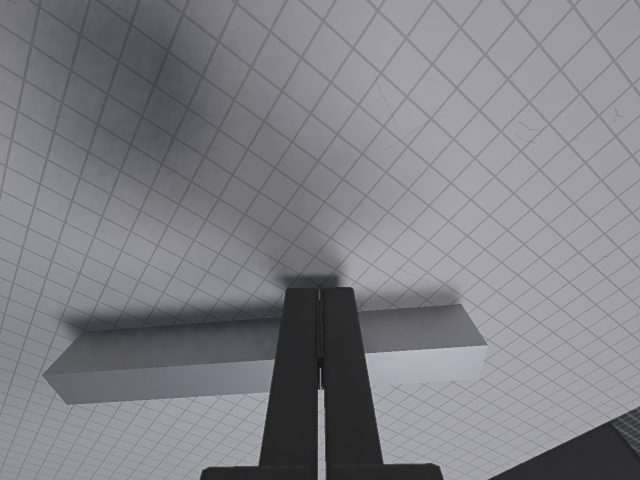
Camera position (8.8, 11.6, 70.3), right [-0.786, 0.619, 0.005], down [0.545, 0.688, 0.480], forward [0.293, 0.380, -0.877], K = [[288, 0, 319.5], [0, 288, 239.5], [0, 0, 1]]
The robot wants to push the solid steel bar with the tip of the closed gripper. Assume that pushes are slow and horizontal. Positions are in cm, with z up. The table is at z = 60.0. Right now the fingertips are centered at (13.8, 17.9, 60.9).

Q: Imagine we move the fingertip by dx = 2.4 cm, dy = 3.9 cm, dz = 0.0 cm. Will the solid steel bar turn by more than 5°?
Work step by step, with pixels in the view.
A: The push goes from (319, 299) to (330, 370).
In the view, it goes mostly down.
The center of mass is at (267, 353). Projected to the push's height, it's at (268, 348).
The push's line passes right of the center of mass.
Pushing down, right of the center of mass, turns it clockwise.
Answer: Yes
